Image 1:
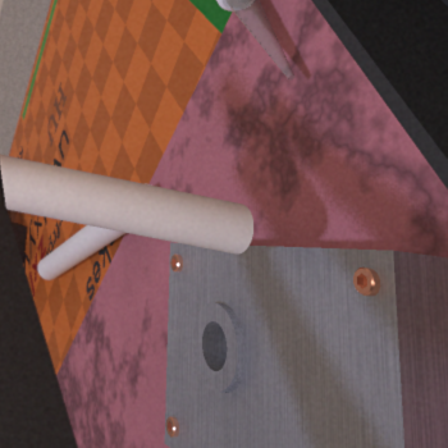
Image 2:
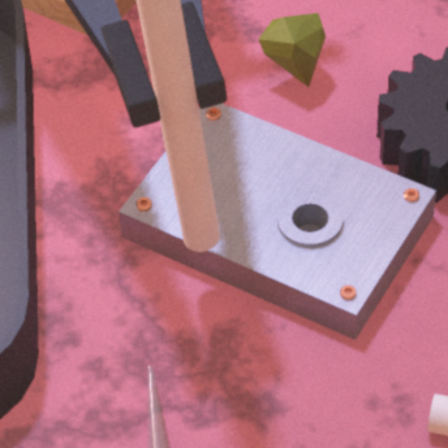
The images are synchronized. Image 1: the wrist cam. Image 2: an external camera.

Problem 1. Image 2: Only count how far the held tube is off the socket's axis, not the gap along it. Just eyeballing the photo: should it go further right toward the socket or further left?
It should go further right.

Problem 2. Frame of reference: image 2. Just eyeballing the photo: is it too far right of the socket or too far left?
It's too far left.

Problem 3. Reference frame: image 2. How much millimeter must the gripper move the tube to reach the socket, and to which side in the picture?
32 mm to the right

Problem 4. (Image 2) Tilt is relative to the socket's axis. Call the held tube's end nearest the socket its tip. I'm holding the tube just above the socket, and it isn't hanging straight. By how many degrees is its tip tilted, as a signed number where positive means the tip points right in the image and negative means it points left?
4°

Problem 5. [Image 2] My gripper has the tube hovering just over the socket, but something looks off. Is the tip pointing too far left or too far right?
Too far right.

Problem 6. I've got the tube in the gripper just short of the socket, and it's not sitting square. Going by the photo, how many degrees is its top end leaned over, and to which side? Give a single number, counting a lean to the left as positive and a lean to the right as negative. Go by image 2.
4°

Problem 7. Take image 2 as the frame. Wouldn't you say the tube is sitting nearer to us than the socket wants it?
Yes

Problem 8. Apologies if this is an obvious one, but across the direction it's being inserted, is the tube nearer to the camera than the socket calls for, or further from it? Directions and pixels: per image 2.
nearer

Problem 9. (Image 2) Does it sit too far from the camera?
No.
